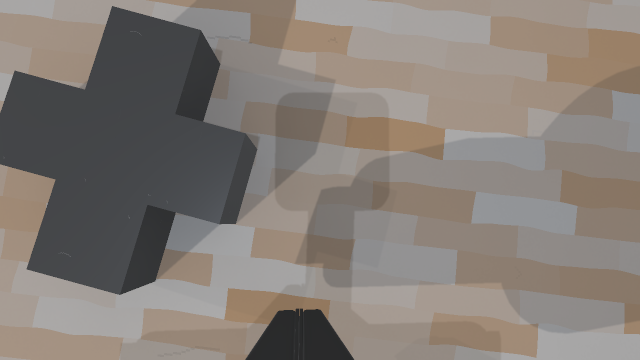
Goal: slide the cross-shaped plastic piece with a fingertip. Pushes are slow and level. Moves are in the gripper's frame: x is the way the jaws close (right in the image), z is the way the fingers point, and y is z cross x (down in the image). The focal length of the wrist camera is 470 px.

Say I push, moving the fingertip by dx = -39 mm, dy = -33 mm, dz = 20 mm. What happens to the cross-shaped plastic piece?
It slides, and turns counterclockwise by about 5° (seen from above).
